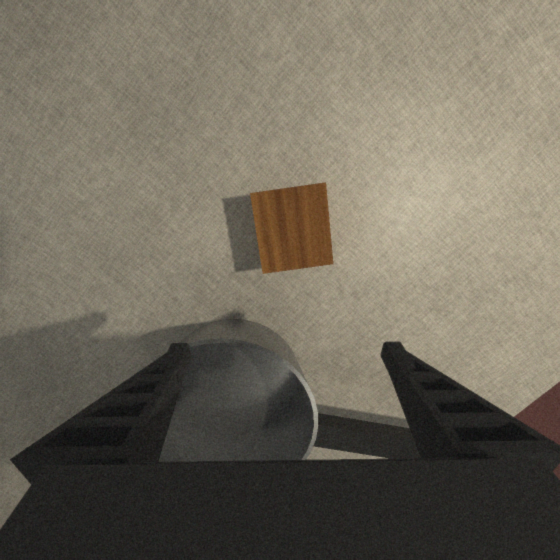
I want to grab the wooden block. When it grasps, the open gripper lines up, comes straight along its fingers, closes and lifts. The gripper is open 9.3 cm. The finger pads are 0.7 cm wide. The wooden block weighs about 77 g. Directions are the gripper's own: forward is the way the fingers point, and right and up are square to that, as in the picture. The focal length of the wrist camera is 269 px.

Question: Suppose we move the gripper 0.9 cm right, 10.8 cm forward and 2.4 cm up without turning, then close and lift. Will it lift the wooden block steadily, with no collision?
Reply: Yes.

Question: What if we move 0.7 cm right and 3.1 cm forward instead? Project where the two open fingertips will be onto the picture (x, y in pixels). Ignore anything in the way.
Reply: (216, 312) and (374, 311)

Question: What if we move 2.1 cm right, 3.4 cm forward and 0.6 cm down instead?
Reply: (242, 317) and (395, 316)
